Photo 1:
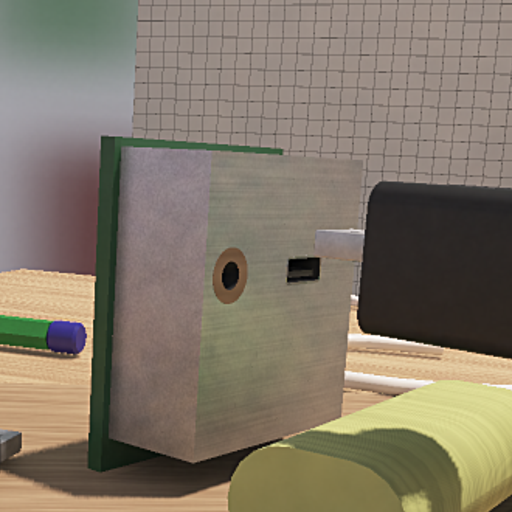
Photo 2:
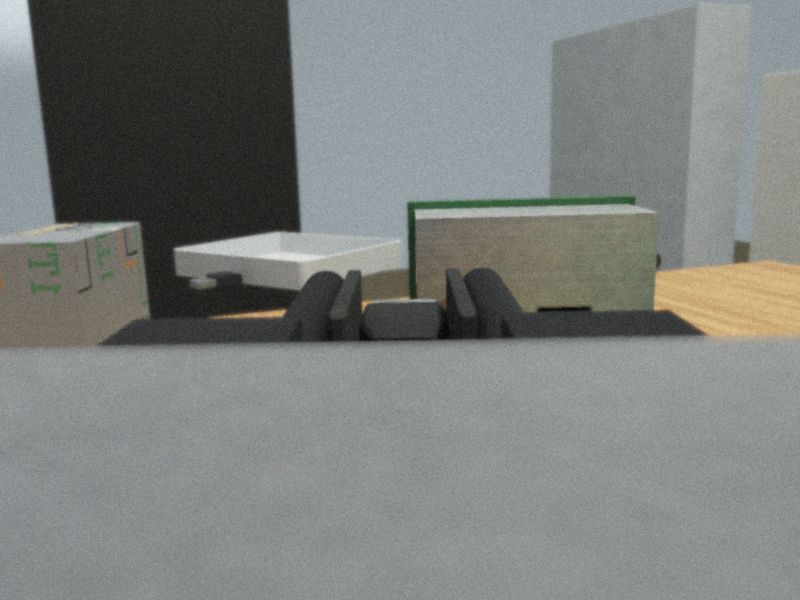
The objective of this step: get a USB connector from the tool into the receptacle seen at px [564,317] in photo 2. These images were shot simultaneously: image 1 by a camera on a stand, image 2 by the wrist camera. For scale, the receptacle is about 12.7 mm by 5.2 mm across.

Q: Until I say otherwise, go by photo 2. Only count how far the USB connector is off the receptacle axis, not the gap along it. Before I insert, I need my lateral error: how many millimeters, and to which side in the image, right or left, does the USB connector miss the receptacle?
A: 38.0 mm, left
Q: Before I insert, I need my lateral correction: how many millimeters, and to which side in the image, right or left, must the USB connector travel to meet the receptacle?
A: 38.0 mm, right
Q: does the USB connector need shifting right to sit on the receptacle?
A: yes
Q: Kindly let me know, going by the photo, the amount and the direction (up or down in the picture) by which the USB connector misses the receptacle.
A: Up, 8.7 mm
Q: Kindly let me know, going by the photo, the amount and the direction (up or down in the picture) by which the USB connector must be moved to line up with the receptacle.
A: Down, 8.7 mm
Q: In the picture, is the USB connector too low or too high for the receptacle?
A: It's too high in the picture.
